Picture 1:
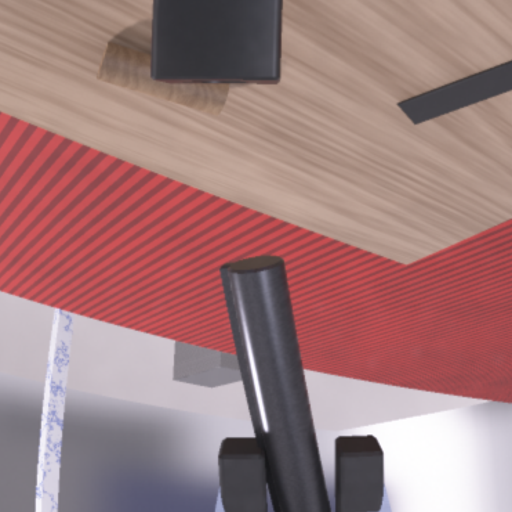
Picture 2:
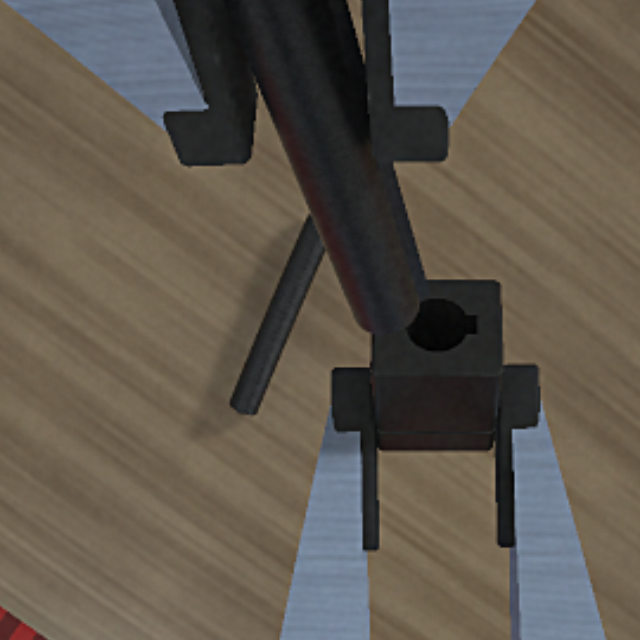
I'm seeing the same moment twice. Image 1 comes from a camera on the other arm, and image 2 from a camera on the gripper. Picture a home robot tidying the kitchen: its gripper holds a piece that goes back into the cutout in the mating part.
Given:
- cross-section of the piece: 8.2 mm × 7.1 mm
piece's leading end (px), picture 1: (255, 262)
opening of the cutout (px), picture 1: (219, 81)
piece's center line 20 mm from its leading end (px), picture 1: (283, 406)
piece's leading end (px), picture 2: (386, 307)
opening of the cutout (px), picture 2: (437, 324)
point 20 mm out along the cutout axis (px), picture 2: (439, 232)
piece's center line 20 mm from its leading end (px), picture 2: (344, 191)
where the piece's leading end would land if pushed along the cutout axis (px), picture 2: (392, 403)
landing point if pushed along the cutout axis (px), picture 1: (256, 78)
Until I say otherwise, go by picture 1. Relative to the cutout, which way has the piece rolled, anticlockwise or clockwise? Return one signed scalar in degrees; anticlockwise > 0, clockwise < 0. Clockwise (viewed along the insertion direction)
22
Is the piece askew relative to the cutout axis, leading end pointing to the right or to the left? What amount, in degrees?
9° left
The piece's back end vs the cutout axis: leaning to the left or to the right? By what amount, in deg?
9° right
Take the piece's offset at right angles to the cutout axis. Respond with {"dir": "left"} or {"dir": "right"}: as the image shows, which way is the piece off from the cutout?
{"dir": "right"}
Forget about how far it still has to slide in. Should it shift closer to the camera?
No
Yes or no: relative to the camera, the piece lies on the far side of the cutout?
No
